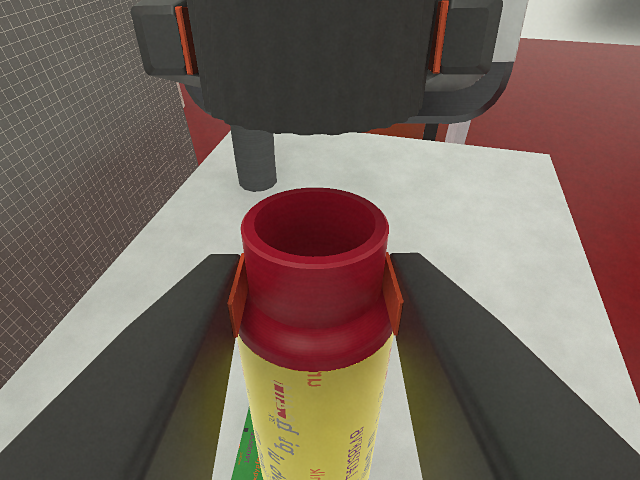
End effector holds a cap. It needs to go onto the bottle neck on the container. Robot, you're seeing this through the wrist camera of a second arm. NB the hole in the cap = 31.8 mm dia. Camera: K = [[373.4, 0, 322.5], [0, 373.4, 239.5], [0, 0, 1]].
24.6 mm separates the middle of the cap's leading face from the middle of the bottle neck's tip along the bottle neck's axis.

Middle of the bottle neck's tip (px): (315, 219)
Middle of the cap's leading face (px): (313, 99)
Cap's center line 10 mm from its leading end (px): (313, 33)
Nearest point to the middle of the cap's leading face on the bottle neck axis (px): (314, 99)
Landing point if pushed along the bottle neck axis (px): (314, 219)
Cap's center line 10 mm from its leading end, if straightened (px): (313, 33)
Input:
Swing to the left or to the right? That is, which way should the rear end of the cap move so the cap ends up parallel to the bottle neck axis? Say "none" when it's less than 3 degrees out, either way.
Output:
none
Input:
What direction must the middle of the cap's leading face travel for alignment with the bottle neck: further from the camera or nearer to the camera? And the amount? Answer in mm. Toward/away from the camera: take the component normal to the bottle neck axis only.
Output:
0.0 mm
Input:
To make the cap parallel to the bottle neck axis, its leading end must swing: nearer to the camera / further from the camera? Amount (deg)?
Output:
0 degrees
